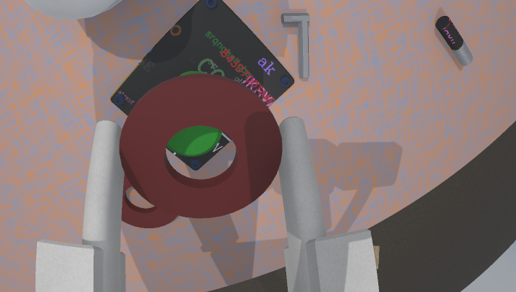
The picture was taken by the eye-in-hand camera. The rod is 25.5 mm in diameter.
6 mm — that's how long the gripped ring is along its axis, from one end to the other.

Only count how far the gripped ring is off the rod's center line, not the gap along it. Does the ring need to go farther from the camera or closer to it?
Closer to the camera, by 4.5 mm.
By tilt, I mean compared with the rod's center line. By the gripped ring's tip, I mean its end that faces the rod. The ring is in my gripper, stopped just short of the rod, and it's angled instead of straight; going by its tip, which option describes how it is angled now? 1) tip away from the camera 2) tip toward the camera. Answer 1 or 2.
2
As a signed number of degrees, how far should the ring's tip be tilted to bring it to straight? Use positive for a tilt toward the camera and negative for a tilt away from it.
-2°
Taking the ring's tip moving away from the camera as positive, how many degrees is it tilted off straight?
-2°
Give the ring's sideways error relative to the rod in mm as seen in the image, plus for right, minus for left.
+4.1 mm
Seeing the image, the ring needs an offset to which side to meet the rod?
The left
